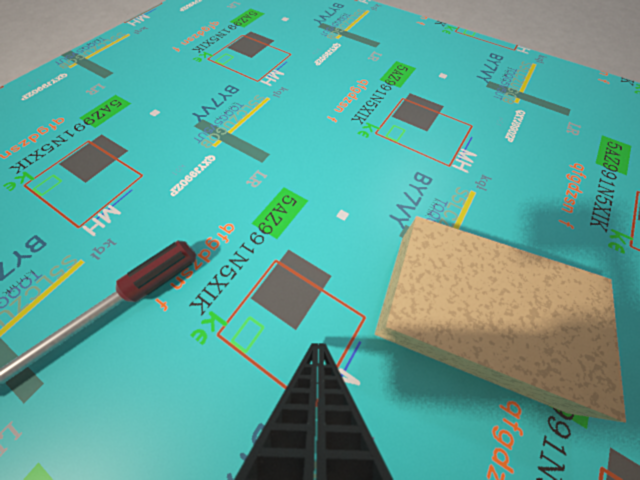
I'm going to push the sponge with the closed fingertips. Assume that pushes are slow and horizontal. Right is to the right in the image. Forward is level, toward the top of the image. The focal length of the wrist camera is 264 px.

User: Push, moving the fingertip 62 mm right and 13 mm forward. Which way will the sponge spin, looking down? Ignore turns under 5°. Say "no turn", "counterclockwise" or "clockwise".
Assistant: no turn

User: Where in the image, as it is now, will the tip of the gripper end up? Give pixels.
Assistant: (428, 322)

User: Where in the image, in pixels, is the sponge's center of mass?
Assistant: (487, 308)

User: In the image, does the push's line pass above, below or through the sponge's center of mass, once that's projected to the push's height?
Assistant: Through it
